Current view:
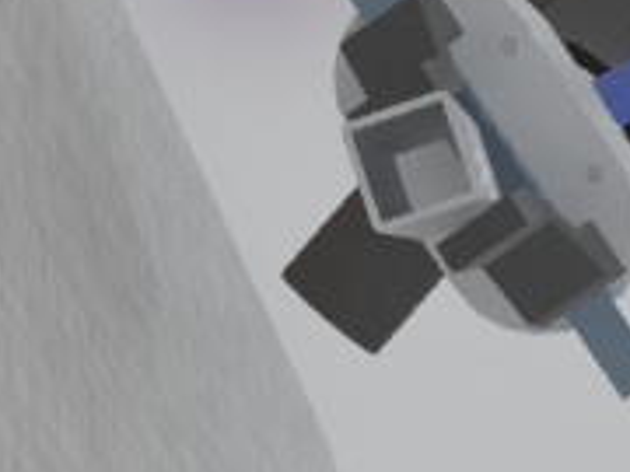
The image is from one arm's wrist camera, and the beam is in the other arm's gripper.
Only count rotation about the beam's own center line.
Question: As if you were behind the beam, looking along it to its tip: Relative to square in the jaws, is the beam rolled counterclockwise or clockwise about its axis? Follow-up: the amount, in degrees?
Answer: counterclockwise, 15 deg
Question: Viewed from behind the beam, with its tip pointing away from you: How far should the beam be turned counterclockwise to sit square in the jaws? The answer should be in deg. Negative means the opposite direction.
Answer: -15
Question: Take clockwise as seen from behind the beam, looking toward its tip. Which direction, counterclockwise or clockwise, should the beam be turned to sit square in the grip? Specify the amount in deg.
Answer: clockwise, 15 deg
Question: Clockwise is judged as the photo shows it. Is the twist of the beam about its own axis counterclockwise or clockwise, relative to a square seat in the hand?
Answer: clockwise
